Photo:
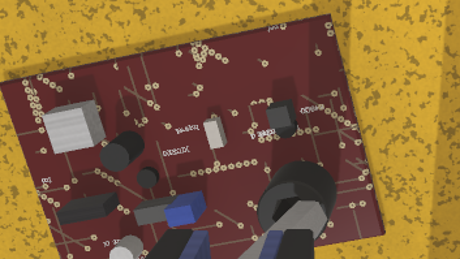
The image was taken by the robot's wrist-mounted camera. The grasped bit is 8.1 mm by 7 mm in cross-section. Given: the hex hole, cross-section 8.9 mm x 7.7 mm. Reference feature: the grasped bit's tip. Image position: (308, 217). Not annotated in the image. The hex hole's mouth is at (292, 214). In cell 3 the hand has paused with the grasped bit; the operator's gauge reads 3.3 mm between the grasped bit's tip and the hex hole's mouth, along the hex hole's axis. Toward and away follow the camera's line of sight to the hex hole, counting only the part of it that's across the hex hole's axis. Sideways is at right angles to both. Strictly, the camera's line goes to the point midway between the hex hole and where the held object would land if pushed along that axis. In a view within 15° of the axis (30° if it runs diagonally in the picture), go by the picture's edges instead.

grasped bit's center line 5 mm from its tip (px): (301, 225)
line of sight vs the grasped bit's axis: 23 degrees
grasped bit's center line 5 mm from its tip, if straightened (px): (303, 229)
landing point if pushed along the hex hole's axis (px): (312, 209)
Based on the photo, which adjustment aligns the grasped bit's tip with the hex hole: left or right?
left
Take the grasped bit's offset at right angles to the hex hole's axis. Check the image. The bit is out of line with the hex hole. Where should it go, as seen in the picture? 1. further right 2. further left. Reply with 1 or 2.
2
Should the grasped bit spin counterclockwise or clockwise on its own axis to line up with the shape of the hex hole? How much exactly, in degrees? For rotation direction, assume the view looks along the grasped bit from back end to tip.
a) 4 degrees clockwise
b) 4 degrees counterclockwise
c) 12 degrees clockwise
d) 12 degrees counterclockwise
d
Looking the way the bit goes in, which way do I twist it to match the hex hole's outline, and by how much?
Counterclockwise, 12°
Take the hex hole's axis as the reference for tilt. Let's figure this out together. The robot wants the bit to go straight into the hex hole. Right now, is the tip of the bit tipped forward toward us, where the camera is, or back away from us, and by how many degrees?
Back away from us, 8 degrees.
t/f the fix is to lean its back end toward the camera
false
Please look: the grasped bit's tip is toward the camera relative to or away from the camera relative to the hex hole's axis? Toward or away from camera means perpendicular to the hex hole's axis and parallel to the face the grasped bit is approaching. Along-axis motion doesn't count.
toward
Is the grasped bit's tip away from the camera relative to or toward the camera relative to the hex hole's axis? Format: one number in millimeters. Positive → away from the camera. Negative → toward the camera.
-3
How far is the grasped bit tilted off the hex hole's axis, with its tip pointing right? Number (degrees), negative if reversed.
8
